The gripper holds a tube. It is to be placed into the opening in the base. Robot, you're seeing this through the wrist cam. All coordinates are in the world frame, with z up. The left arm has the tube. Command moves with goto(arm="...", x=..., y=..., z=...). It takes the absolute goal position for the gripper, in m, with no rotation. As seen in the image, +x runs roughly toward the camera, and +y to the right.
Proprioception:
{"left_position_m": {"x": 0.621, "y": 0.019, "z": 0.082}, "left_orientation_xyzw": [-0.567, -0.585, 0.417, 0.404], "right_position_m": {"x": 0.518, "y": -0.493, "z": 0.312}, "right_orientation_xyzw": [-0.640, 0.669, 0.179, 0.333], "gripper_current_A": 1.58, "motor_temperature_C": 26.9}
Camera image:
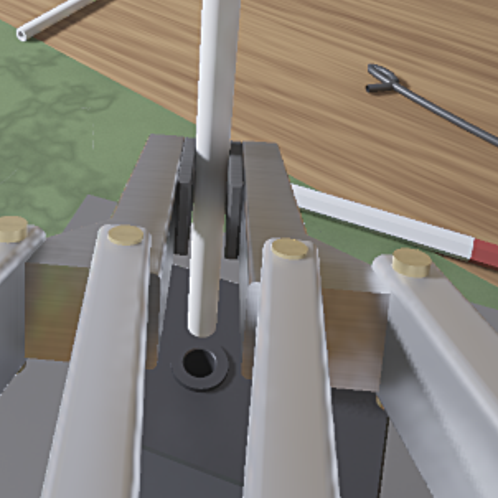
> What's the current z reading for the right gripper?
0.312

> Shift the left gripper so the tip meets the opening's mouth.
goto(arm="left", x=0.621, y=0.019, z=0.069)

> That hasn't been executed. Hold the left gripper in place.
goto(arm="left", x=0.621, y=0.019, z=0.082)
